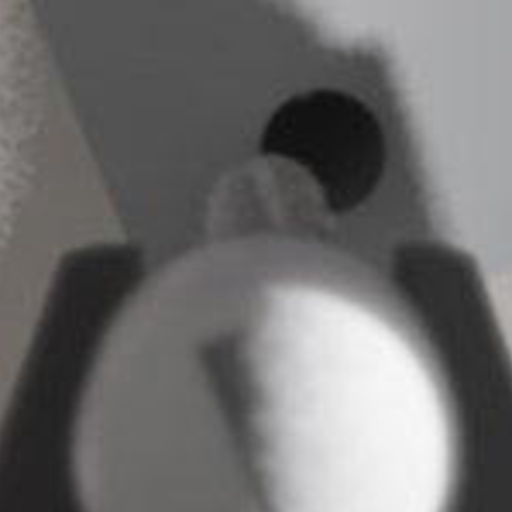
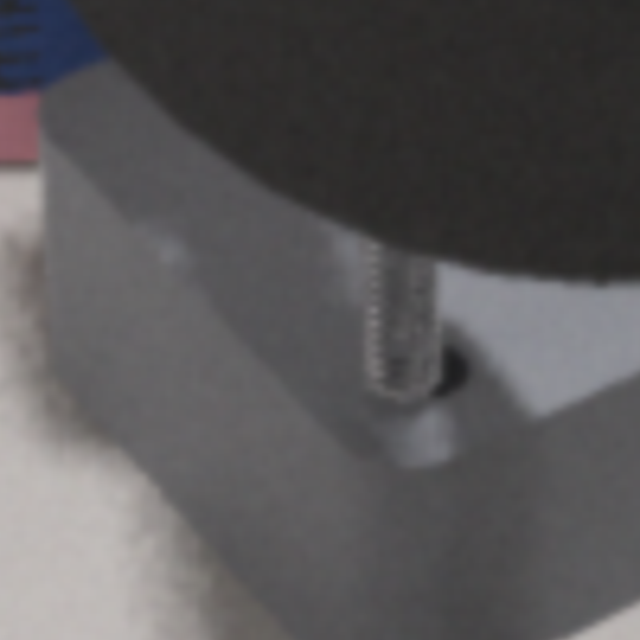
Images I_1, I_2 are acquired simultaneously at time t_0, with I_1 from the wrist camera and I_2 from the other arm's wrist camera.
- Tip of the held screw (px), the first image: [267, 212]
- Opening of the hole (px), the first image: [322, 152]
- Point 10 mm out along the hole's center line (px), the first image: [336, 185]
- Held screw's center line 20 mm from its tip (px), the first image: [267, 294]
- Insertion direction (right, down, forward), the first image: [-0.04, -0.06, 1.00]
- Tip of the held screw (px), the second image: [402, 377]
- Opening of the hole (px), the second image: [429, 369]
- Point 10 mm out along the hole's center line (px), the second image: [433, 274]
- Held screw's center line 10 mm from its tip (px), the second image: [400, 281]
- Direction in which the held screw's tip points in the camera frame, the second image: [-0.01, 0.68, 0.74]
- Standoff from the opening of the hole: 2 mm
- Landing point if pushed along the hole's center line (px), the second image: [402, 396]
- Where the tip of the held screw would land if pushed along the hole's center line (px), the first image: [266, 205]
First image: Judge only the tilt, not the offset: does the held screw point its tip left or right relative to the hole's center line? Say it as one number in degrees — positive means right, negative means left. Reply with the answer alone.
2
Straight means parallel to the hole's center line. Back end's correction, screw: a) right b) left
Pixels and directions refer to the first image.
a
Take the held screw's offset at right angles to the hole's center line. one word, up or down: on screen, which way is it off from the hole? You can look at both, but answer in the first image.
down
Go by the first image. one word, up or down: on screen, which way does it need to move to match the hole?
up
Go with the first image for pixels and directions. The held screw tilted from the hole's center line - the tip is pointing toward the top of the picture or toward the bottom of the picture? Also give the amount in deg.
1 degree down
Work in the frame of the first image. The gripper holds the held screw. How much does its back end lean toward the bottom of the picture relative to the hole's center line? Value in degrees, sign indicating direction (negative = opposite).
-1
